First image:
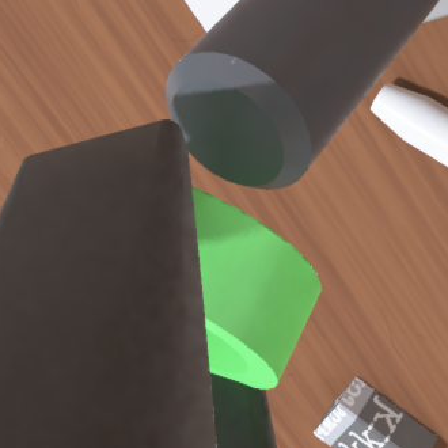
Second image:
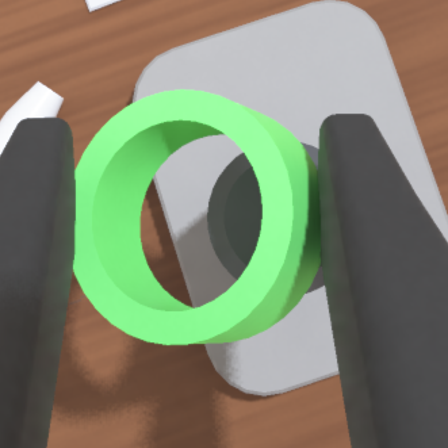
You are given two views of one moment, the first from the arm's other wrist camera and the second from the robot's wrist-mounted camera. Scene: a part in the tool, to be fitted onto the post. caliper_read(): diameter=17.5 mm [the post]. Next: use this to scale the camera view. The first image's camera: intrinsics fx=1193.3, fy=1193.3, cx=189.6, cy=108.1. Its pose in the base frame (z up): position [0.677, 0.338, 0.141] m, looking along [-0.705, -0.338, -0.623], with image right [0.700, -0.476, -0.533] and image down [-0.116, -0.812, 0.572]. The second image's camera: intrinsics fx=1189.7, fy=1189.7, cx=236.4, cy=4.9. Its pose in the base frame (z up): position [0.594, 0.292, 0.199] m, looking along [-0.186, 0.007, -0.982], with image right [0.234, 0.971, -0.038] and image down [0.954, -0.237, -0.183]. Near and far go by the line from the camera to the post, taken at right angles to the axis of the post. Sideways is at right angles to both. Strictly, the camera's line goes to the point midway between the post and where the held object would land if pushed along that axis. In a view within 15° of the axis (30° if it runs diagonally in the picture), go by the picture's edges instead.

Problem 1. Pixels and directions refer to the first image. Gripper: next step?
Tilt the part's tail end 12 degrees left and 18 degrees closer to the camera, pivoting on its leading end. Move the part 5.4 mm left and 4.4 mm closer to the camera. Then push it straight on.
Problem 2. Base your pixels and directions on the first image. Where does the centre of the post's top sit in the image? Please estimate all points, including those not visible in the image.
(226, 134)
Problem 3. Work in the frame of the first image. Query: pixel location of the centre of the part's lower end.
(210, 235)
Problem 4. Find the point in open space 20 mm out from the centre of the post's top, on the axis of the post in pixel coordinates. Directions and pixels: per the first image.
(114, 261)
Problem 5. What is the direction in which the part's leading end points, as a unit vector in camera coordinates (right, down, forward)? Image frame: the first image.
[0.45, -0.82, 0.36]
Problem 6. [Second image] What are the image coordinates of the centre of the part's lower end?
(217, 221)
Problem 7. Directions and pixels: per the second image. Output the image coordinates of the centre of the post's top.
(284, 217)
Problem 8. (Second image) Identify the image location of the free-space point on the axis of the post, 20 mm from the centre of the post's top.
(284, 215)
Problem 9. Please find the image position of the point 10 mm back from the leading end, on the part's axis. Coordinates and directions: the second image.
(176, 214)
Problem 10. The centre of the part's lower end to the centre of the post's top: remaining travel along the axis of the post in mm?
7.8 mm
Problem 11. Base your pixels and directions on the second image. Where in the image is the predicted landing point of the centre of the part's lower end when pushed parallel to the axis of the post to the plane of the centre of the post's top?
(221, 222)
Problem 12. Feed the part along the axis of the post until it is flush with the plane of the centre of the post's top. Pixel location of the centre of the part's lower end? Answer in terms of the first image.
(249, 188)
